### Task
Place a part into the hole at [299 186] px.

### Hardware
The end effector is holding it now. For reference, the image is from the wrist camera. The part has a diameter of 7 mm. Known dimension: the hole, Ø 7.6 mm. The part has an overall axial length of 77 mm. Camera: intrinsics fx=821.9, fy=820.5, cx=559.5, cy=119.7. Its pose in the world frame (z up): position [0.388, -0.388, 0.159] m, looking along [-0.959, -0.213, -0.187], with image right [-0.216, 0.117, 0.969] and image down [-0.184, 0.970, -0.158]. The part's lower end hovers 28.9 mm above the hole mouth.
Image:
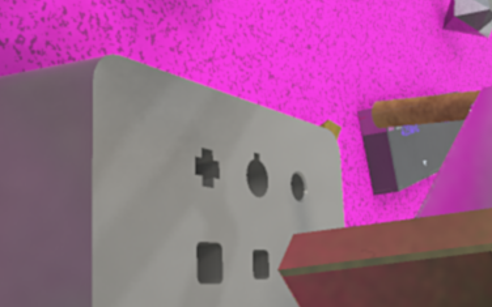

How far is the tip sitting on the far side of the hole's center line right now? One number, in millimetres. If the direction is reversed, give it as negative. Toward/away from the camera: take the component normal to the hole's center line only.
-6.7
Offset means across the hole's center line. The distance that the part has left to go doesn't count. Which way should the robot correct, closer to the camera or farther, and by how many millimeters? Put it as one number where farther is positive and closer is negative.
+6.7 mm
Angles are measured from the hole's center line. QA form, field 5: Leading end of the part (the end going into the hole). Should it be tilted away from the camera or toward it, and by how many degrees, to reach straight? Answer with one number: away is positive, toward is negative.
-8°
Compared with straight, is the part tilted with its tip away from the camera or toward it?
It's tilted with its tip away from the camera.
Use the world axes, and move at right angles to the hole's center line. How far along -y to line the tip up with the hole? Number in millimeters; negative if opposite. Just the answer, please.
-13.4
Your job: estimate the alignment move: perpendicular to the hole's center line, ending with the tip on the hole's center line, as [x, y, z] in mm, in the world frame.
[-9.9, 13.4, 0.0]
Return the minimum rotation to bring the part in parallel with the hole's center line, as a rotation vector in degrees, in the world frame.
[5, -7, 0]
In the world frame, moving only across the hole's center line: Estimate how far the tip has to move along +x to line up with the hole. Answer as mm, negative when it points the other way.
-9.9
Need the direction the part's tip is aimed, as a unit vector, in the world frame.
[-0.12, -0.09, -0.99]
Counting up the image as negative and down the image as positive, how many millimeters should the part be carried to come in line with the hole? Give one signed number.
+15.3 mm
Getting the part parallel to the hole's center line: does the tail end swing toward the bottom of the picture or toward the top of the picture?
up
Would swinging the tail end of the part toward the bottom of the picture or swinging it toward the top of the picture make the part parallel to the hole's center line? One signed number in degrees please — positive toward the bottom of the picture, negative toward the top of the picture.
-4
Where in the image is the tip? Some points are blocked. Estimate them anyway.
(379, 114)
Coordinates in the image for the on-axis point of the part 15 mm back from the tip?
(431, 109)
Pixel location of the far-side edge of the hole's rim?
(306, 185)
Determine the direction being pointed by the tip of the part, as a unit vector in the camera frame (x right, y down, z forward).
[-0.94, 0.09, 0.32]
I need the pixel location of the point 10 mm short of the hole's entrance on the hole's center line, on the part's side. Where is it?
(333, 181)
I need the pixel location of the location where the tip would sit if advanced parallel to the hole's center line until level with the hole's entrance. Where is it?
(277, 132)
